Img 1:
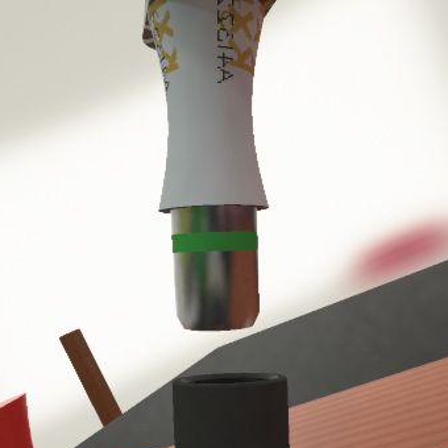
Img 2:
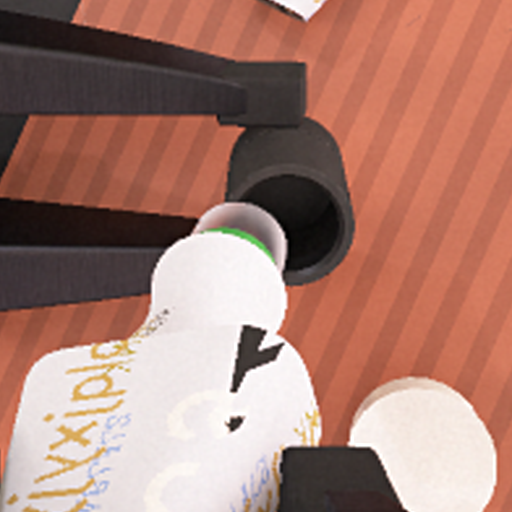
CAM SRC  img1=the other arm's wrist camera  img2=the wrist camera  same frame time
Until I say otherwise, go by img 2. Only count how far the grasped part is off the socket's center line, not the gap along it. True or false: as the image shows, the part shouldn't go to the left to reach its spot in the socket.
True
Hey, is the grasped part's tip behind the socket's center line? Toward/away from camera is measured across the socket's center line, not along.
no
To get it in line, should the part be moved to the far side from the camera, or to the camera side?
To the far side from the camera, 1.4 mm.
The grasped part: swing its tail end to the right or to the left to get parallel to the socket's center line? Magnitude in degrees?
8° right
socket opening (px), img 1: (229, 377)
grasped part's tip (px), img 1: (218, 326)
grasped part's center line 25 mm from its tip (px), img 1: (212, 181)
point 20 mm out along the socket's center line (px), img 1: (225, 274)
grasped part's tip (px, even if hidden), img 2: (241, 241)
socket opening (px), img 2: (287, 227)
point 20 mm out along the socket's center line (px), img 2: (289, 276)
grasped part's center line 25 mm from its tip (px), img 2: (211, 310)
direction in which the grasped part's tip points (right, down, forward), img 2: [0.25, -0.29, 0.92]
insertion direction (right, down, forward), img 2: [0.12, -0.30, 0.95]
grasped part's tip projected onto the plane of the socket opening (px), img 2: (243, 218)
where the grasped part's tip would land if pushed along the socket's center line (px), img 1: (220, 382)
